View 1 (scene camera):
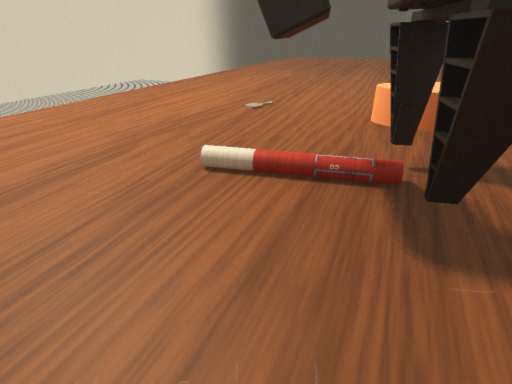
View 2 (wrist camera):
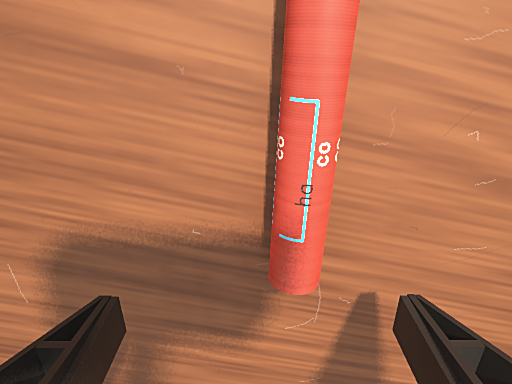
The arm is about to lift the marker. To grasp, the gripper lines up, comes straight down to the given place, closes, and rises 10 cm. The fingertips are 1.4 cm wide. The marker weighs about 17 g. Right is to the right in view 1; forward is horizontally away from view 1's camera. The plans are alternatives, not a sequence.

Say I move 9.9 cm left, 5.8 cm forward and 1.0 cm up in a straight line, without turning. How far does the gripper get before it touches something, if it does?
All the way

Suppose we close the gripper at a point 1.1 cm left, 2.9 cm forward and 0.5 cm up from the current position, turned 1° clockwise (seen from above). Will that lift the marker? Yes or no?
No

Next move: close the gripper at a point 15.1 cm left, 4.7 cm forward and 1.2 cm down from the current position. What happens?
The fingers miss it, and close on air.

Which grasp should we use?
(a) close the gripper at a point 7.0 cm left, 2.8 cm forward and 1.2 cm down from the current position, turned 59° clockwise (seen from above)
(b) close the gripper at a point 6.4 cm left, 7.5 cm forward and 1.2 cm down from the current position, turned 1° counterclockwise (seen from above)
(a)

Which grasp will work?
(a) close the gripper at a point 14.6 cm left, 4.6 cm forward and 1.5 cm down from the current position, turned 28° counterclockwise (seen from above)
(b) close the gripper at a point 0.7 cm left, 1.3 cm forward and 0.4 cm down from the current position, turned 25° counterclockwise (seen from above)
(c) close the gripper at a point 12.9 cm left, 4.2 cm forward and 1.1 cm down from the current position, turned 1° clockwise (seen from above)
(c)

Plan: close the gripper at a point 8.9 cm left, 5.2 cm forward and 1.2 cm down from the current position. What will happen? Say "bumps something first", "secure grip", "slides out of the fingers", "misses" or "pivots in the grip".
secure grip
